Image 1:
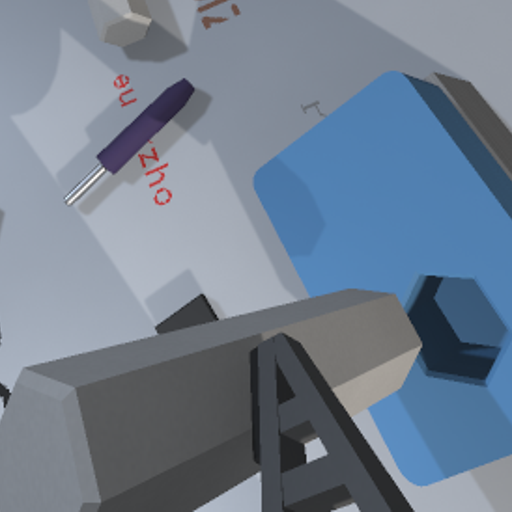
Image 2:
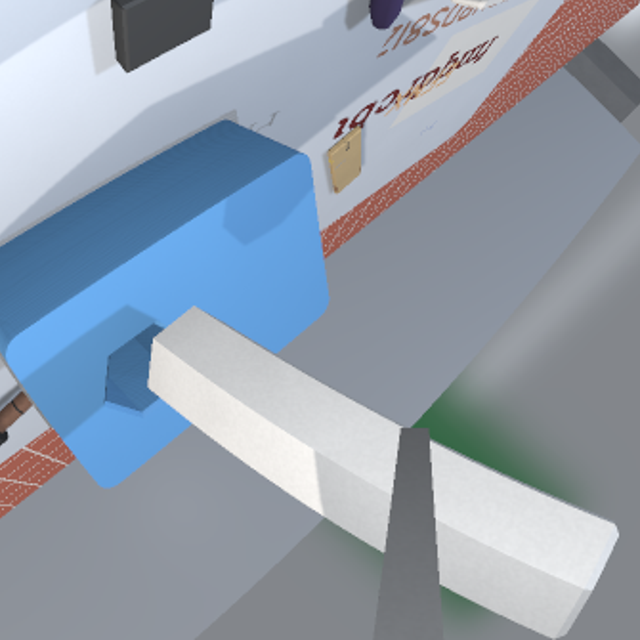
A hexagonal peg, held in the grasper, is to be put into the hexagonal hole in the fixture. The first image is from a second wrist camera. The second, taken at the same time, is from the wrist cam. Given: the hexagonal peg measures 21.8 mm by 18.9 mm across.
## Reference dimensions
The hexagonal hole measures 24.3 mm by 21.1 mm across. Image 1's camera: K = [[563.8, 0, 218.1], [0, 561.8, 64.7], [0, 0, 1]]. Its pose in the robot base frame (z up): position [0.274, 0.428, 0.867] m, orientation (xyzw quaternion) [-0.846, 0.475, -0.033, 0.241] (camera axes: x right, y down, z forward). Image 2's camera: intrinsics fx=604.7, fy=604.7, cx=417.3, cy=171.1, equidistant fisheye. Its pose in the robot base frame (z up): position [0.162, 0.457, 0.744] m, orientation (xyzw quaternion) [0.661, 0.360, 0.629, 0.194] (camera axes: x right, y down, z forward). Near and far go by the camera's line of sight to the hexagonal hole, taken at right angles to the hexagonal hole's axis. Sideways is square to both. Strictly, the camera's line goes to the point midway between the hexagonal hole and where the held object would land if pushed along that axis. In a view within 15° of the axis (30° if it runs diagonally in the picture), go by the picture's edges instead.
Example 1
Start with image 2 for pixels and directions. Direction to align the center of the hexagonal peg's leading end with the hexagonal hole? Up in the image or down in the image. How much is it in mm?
8.4 mm down
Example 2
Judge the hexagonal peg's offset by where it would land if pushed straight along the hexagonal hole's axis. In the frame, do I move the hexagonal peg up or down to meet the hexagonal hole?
down
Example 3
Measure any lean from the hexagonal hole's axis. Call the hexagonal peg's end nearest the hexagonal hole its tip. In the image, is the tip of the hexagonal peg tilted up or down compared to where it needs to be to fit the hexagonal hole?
down
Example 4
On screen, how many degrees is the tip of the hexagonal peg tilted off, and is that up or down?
4°, down
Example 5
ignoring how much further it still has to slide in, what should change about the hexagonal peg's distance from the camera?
make it farther
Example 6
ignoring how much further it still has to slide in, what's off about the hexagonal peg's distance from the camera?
it's too close
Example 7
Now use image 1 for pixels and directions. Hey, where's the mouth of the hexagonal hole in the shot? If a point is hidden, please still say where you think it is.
[449, 326]
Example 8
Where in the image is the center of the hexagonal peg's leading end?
[376, 334]
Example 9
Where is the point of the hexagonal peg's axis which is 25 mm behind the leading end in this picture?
[318, 358]
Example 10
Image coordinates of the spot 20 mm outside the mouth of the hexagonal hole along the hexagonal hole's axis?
[420, 348]
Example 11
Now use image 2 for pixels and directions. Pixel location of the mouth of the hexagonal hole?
[149, 371]
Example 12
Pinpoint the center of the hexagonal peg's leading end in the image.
[183, 351]
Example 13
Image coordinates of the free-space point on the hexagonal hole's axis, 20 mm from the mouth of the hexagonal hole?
[203, 423]
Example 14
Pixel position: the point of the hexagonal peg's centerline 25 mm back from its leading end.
[272, 412]
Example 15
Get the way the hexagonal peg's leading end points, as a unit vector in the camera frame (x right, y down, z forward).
[-0.84, -0.27, 0.46]
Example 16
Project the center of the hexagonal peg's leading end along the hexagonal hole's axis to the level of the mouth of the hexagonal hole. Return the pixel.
[152, 324]
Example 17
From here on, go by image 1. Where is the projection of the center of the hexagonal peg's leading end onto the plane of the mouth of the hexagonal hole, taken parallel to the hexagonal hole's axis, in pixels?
[395, 323]
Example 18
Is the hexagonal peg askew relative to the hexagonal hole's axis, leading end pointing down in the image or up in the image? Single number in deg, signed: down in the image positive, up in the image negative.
2
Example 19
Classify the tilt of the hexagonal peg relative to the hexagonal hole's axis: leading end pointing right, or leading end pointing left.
Right
